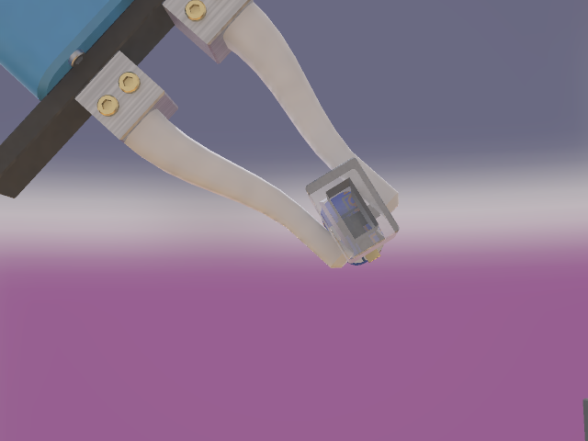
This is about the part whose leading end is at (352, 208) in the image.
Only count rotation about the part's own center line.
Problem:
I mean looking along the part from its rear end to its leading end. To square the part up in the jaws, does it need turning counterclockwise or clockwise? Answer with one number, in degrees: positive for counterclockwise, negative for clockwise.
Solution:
-16
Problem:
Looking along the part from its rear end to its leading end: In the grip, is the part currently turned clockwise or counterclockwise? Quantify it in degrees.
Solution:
counterclockwise, 16°
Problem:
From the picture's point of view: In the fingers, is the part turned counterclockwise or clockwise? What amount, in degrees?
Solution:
clockwise, 16°
